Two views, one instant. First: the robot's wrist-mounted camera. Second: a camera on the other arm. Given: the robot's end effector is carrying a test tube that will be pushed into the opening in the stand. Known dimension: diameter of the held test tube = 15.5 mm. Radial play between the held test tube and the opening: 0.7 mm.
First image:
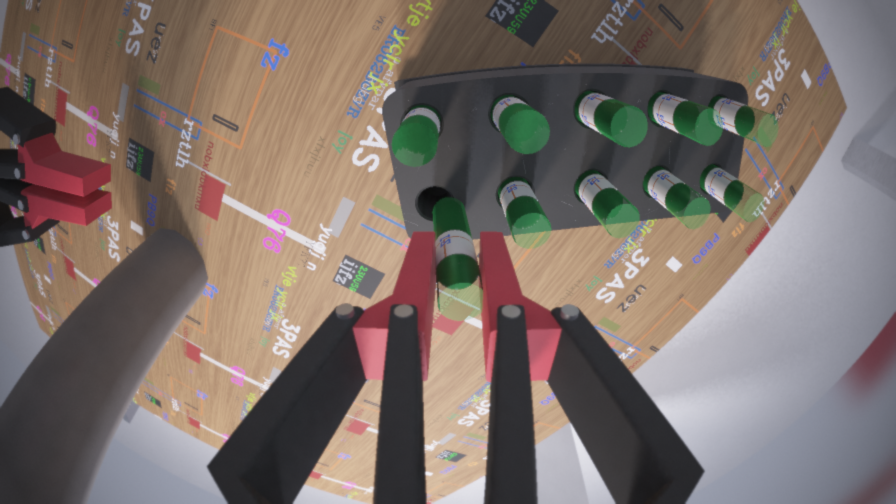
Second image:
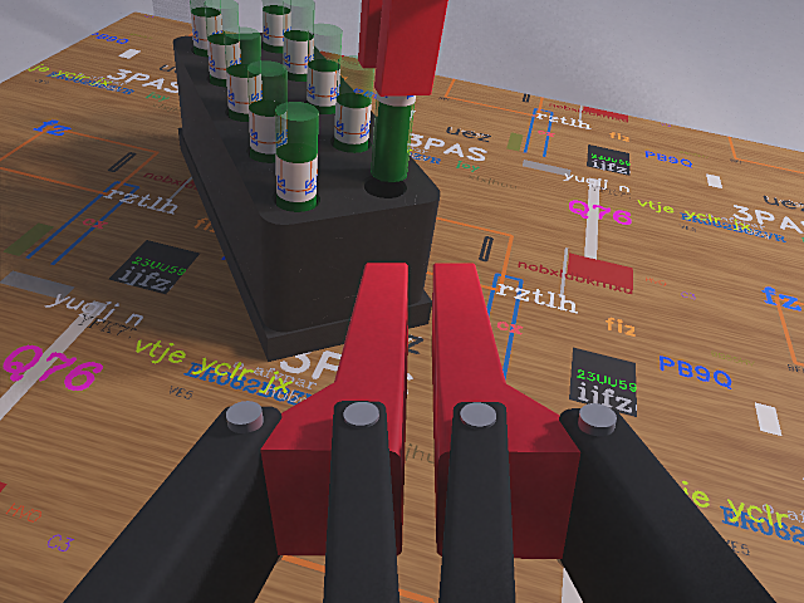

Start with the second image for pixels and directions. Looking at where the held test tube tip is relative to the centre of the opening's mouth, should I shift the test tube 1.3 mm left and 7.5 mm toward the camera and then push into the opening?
Not yet. Tilt the test tube's rear end 3.1 deg toward the camera, pivoting on its tip. Then make that move, and guide it straight in.
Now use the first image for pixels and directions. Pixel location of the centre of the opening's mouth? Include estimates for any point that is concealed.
(434, 203)
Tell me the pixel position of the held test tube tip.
(448, 211)
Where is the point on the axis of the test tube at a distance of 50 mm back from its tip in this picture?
(457, 271)
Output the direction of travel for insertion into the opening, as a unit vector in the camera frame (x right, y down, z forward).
[0.00, -0.52, 0.85]
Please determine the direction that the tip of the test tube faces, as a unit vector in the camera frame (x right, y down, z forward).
[-0.06, -0.52, 0.85]
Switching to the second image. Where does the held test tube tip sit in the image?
(388, 175)
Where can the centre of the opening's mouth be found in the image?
(384, 186)
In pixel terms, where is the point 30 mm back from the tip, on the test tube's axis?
(394, 107)
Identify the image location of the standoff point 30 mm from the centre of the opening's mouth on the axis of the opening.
(391, 119)
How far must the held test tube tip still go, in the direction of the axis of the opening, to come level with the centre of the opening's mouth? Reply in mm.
0.9 mm
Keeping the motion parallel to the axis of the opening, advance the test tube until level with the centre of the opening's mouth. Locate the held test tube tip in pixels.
(388, 177)
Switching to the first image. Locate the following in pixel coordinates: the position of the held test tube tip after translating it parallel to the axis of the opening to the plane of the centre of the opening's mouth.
(448, 210)
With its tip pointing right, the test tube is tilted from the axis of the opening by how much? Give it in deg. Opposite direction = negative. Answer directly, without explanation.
-3.3
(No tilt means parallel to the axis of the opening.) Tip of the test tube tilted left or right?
Left
